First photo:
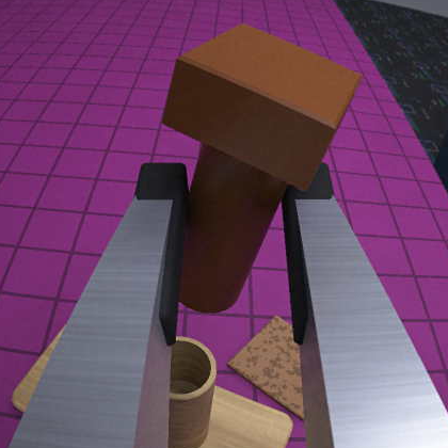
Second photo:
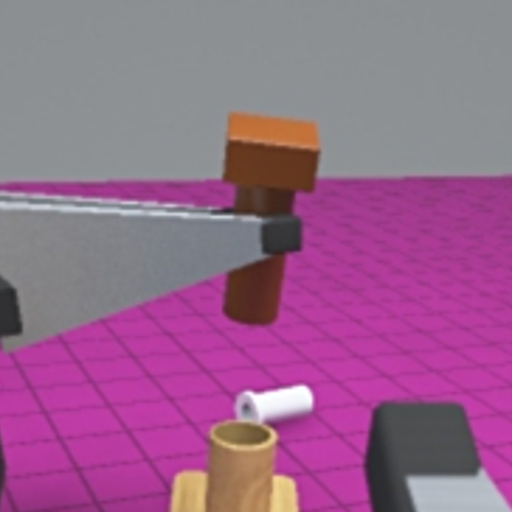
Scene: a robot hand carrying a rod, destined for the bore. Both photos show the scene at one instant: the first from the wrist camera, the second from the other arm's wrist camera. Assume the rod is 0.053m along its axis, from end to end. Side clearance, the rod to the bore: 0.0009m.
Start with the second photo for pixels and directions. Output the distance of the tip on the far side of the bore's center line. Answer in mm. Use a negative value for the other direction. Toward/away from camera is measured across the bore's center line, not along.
-5.6
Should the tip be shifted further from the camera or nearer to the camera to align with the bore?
further
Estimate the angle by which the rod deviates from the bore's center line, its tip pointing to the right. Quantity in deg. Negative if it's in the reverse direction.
-3
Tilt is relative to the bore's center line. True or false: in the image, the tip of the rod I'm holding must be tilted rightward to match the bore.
True
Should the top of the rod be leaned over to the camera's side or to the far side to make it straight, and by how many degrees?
To the far side, 8 degrees.
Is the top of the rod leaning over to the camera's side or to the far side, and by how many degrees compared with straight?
To the camera's side, 8 degrees.
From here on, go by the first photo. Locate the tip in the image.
(204, 282)
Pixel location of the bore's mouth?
(179, 366)
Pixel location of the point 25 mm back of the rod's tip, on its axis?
(232, 199)
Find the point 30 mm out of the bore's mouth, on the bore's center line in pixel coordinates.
(181, 305)
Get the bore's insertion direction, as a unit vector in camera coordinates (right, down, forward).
[-0.16, 0.75, 0.64]
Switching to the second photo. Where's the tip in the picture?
(250, 313)
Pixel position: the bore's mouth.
(242, 433)
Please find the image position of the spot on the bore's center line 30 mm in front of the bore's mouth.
(248, 345)
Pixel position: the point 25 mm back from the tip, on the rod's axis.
(260, 232)
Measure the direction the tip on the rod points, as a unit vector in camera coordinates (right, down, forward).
[-0.12, 0.80, 0.59]
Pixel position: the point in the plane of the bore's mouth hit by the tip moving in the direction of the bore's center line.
(242, 441)
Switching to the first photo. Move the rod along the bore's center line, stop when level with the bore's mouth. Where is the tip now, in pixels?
(196, 374)
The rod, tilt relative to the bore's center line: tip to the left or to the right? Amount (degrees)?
9 degrees left
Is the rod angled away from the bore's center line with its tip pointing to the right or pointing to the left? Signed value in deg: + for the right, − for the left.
-9
